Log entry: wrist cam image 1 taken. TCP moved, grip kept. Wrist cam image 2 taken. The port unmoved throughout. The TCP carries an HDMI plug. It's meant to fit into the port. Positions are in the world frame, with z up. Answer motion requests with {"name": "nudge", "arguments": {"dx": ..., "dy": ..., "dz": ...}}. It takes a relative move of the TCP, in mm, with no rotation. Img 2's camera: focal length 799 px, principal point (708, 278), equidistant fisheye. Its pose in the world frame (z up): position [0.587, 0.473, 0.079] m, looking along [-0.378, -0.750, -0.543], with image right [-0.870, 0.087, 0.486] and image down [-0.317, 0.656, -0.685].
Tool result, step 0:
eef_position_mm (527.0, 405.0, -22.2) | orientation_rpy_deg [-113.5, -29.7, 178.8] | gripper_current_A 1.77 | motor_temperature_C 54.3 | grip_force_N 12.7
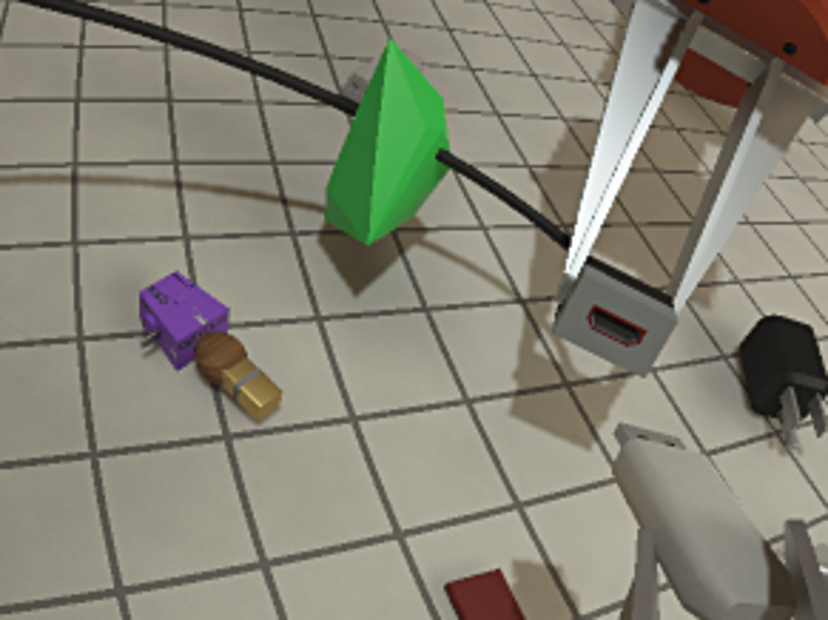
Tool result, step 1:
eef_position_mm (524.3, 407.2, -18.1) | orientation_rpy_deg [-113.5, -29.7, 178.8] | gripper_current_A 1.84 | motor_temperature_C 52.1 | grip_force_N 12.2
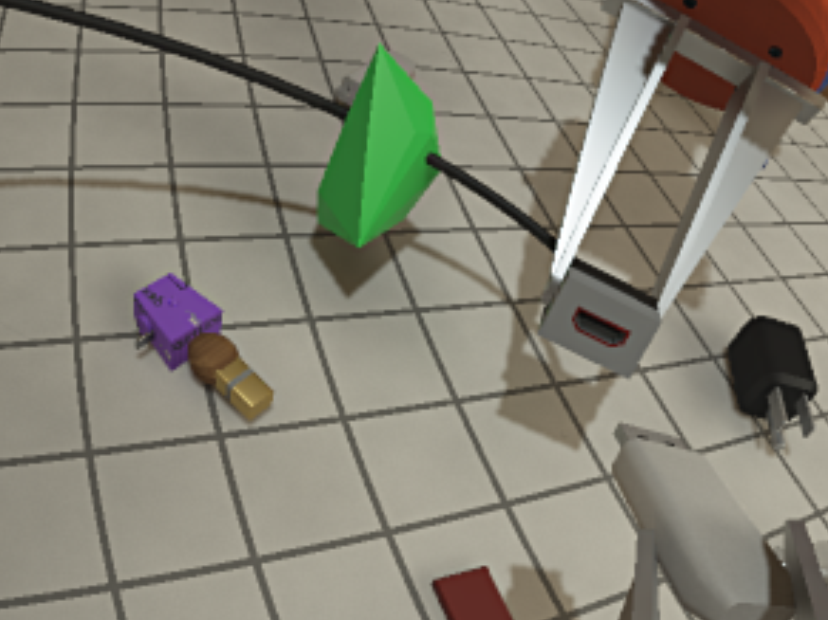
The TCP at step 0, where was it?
(527.0, 405.0, -22.2)

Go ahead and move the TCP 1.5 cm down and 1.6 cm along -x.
{"name": "nudge", "arguments": {"dx": -16.0, "dy": 0.0, "dz": -15.0}}
